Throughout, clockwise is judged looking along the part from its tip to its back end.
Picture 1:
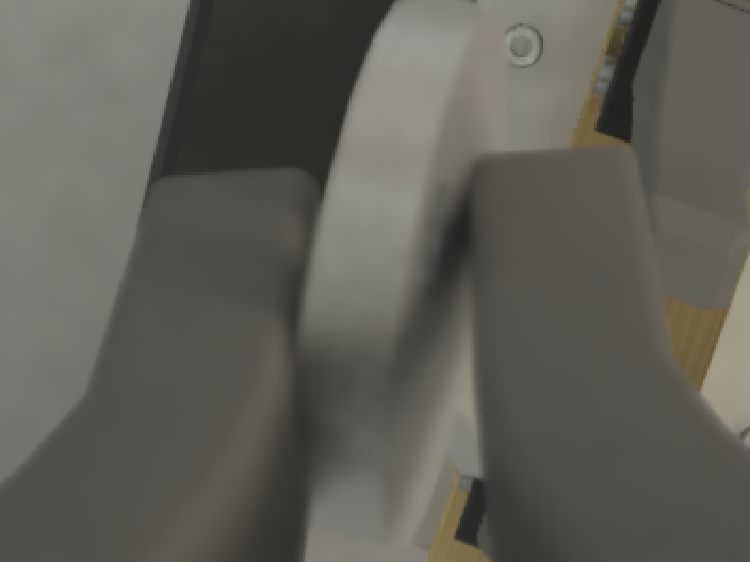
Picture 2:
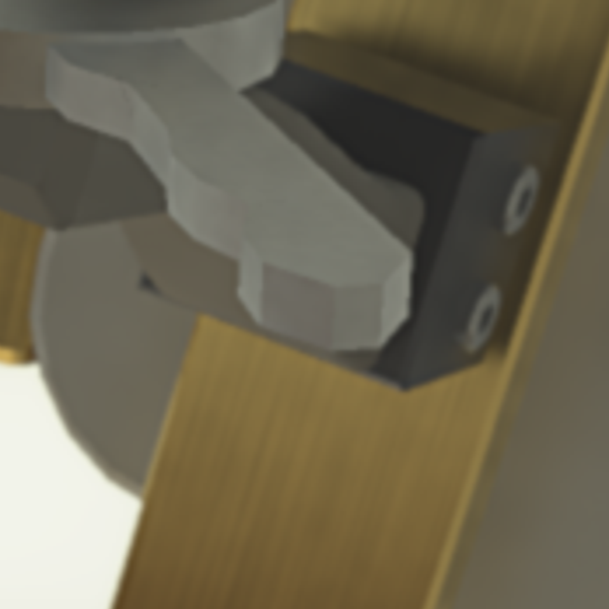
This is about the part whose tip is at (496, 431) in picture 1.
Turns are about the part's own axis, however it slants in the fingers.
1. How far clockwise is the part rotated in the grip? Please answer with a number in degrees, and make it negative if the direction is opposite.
-16
